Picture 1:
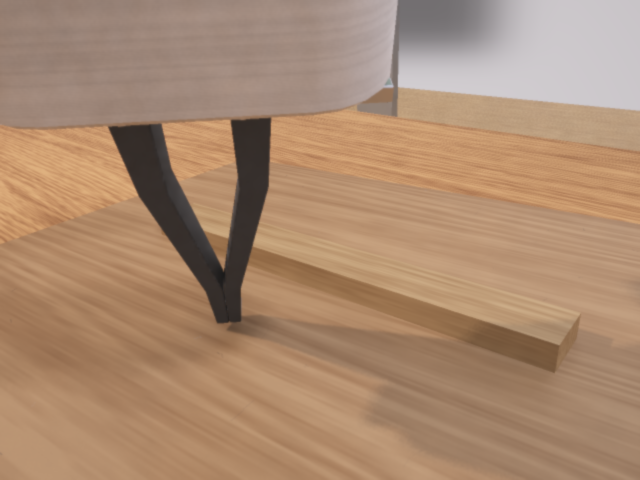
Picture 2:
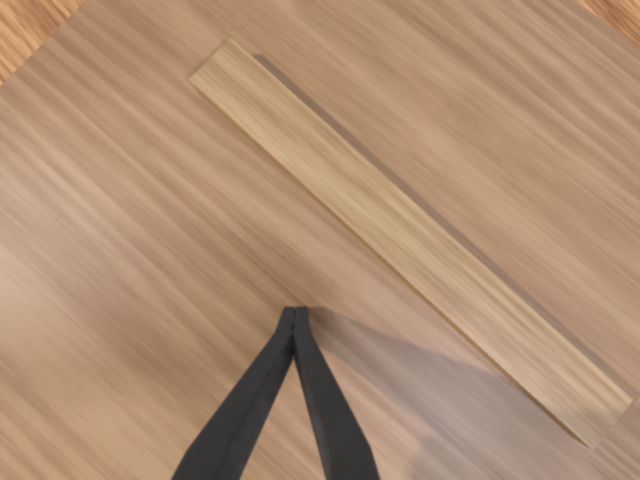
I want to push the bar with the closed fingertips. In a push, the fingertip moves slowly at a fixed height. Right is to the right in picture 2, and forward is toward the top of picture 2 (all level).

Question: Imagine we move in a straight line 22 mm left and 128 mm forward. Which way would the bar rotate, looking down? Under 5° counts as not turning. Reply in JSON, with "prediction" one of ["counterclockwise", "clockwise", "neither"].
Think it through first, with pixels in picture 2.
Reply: The push goes from (296, 319) to (254, 61).
In picture 2, it goes mostly up.
The center of mass is at (398, 234).
The push's line passes left of the center of mass.
Pushing up, left of the center of mass, turns it clockwise.
Answer: {"prediction": "clockwise"}
